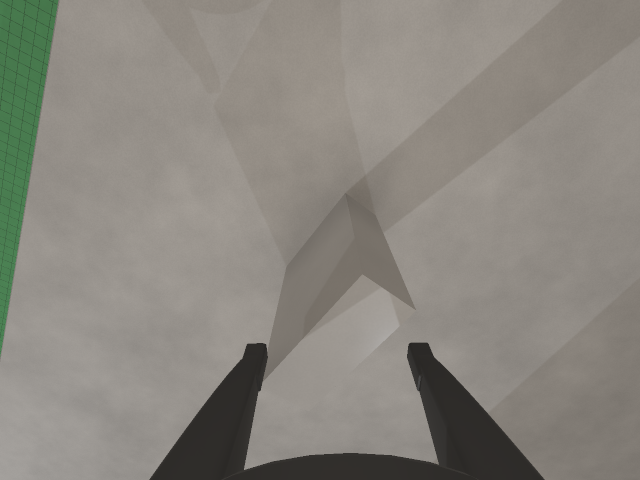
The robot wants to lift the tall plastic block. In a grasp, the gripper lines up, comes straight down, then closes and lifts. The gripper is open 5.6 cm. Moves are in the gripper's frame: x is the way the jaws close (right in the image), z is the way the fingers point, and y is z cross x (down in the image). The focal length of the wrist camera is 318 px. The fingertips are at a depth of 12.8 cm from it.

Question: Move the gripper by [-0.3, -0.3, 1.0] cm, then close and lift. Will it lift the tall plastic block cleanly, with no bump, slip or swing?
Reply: Yes

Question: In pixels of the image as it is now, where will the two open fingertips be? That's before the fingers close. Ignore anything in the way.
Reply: [262, 327] and [394, 326]
